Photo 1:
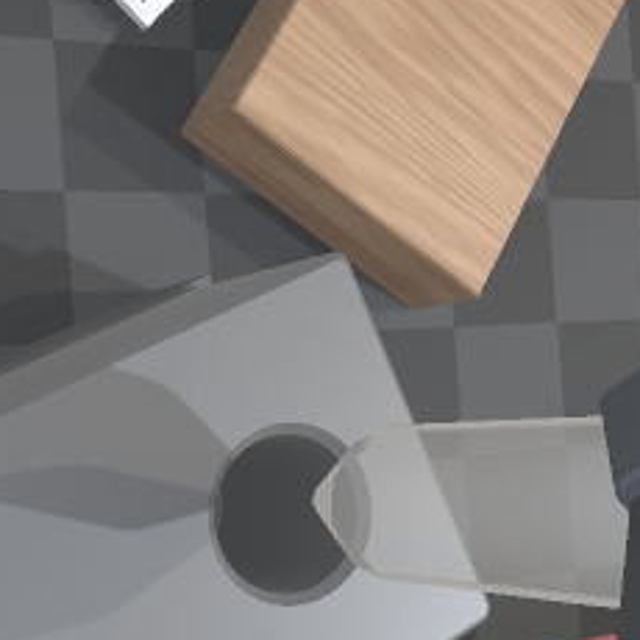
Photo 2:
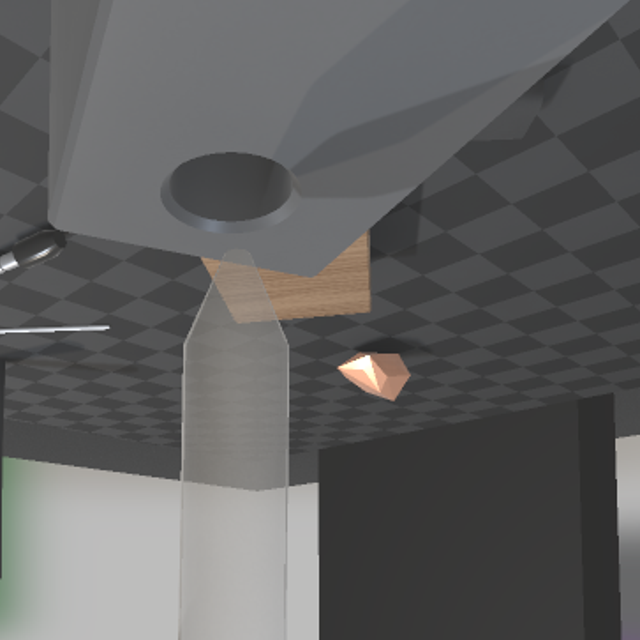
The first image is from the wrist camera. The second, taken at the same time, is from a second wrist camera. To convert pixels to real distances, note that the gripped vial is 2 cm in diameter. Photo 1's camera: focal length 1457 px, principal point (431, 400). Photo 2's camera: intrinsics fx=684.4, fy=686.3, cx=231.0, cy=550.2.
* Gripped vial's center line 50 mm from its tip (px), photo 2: (234, 517)
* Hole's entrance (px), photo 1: (292, 513)
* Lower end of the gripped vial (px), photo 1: (329, 499)
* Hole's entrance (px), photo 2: (231, 197)
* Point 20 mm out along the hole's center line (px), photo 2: (231, 301)
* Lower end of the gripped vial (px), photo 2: (237, 255)
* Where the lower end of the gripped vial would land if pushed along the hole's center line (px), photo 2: (237, 202)
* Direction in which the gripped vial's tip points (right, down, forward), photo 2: [0.01, -1.00, 0.05]
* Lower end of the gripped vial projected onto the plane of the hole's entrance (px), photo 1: (294, 498)
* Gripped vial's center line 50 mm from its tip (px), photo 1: (552, 508)
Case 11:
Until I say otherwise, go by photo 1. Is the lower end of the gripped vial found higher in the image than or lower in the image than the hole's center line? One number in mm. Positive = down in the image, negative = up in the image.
-2.2
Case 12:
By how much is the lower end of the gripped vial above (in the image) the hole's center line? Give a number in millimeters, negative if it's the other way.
2.2
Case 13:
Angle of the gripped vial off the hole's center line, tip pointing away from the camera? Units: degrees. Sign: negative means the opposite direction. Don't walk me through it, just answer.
-1
